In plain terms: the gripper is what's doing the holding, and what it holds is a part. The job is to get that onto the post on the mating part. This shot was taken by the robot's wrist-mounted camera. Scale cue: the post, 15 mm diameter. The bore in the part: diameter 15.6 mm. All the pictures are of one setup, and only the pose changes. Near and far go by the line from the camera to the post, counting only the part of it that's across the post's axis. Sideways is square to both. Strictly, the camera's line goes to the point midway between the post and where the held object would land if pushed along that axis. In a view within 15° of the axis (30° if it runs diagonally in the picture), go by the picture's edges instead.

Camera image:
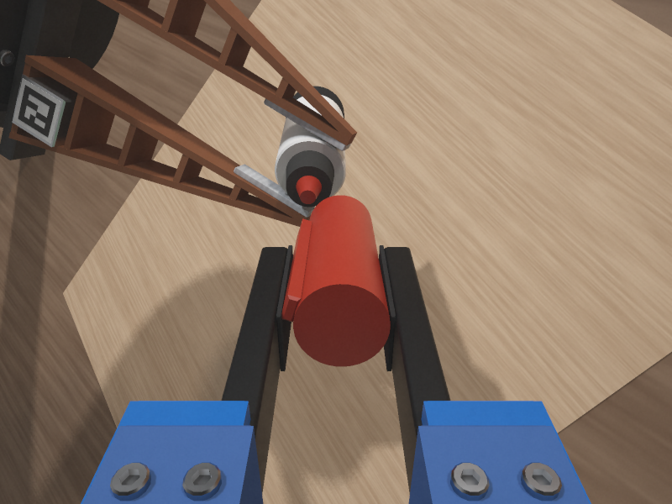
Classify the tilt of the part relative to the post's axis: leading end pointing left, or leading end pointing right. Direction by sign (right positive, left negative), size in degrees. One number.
+1
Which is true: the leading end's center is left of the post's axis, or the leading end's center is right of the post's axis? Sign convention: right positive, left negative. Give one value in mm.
+9.5
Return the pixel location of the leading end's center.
[340, 225]
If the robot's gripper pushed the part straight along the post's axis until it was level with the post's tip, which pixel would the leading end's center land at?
[340, 216]

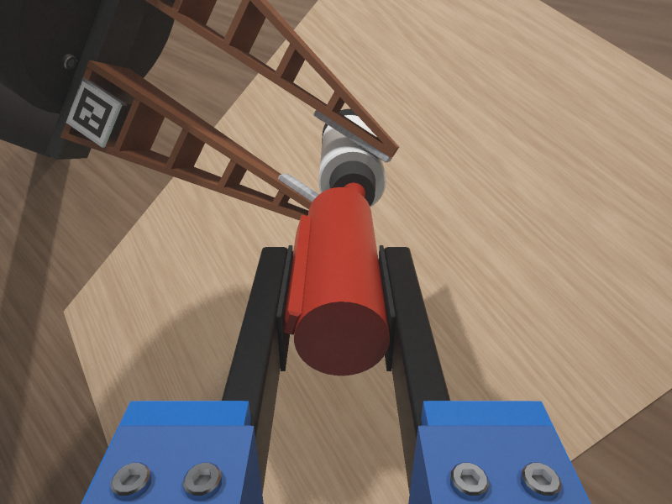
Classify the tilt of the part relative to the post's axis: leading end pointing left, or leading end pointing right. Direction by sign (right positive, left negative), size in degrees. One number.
0
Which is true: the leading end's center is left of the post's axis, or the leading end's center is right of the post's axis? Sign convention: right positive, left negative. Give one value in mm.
-4.2
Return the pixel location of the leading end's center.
[339, 216]
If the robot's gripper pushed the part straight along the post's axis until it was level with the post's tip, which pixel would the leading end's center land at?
[339, 202]

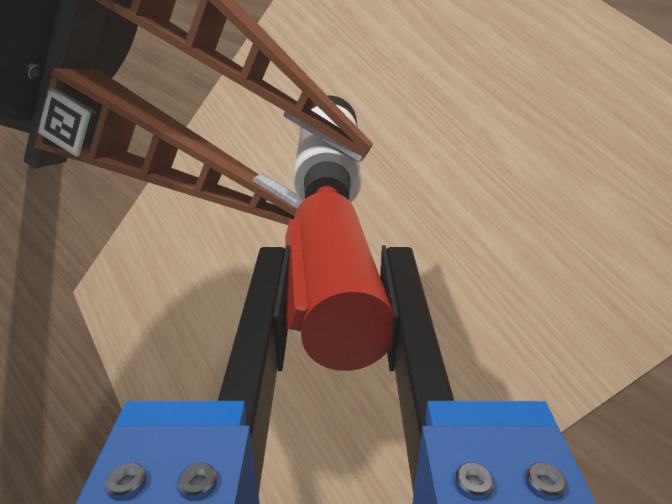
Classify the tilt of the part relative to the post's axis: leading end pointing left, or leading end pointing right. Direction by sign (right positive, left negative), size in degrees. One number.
-6
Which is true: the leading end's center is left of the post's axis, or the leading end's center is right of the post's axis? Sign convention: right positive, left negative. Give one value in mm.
-0.2
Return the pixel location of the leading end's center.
[325, 221]
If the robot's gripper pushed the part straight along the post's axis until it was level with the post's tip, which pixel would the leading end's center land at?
[326, 206]

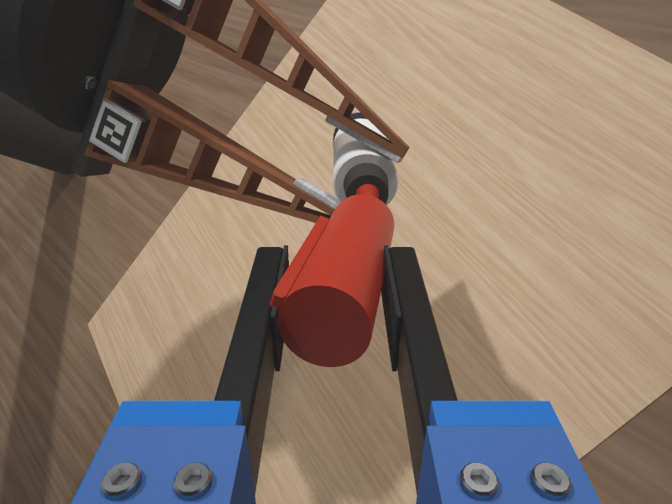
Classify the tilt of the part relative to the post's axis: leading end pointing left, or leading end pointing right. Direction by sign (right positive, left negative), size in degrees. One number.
+10
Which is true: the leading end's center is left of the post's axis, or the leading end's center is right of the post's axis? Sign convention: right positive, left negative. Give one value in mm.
-2.4
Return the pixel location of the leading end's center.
[362, 224]
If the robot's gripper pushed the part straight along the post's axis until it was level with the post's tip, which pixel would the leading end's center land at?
[360, 202]

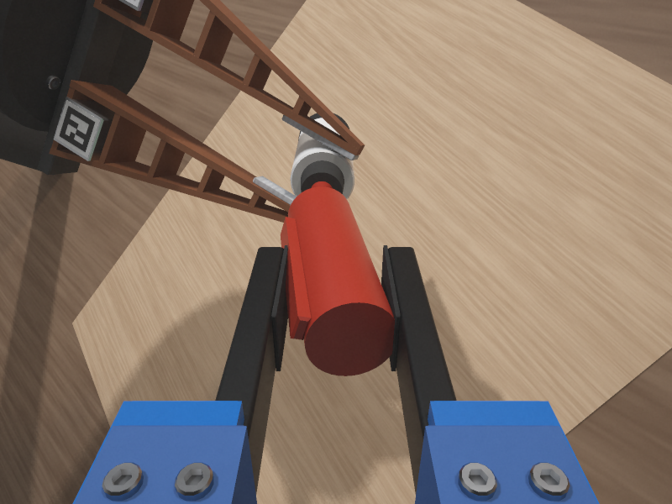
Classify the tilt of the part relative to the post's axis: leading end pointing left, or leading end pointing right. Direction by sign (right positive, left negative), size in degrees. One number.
-8
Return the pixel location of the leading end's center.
[319, 215]
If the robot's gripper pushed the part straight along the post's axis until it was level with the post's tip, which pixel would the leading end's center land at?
[321, 191]

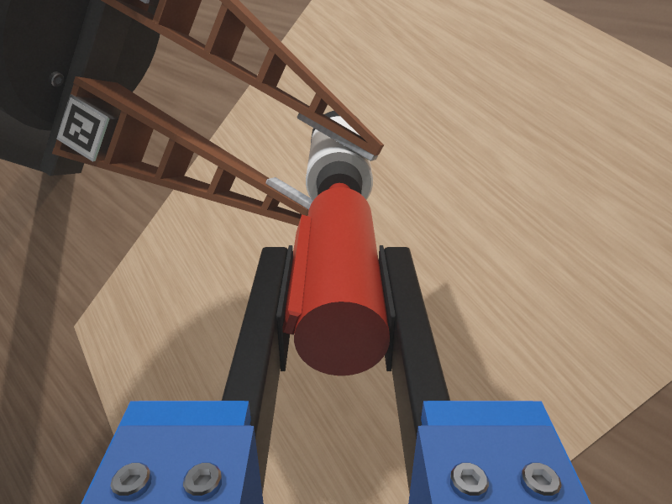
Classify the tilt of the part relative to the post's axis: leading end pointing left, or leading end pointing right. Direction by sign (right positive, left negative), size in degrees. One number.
0
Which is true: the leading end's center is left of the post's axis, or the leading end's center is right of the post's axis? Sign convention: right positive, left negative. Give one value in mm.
0.0
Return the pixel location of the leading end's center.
[339, 216]
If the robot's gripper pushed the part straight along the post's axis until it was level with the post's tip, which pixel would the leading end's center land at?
[339, 202]

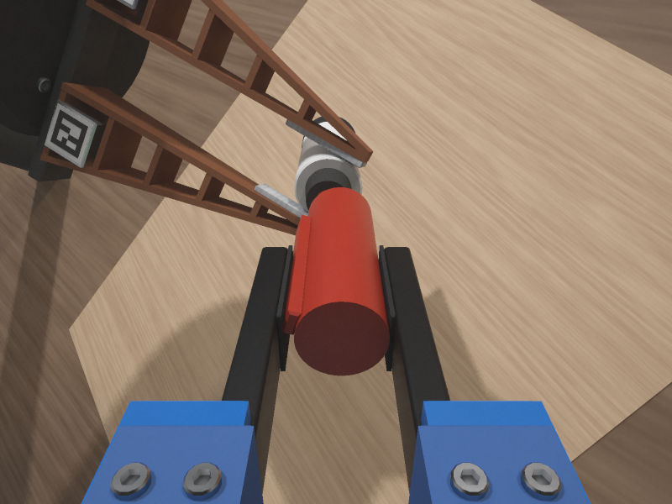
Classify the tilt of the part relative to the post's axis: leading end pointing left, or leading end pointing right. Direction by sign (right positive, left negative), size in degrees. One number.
0
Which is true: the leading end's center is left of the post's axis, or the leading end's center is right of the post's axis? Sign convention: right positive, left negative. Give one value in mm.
+3.5
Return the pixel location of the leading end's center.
[339, 216]
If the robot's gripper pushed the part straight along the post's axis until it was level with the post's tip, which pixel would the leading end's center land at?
[339, 205]

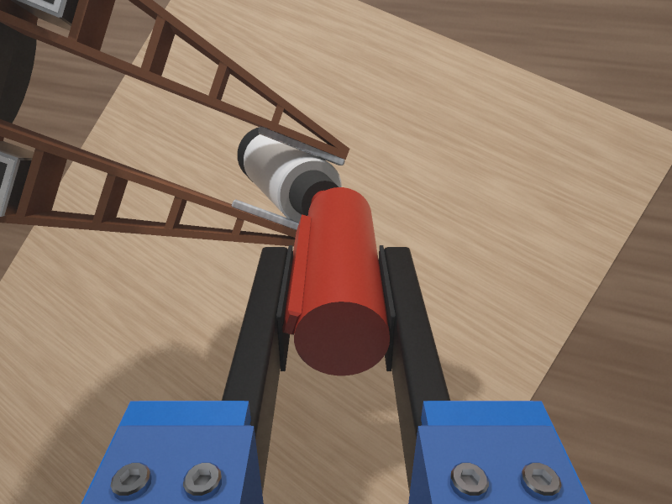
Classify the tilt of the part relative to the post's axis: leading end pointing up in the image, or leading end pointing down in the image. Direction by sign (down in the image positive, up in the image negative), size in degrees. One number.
-19
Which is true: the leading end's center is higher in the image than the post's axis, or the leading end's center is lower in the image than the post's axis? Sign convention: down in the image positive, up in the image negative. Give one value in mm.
-0.1
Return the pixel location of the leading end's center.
[339, 216]
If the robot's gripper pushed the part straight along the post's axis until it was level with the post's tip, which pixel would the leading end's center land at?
[330, 208]
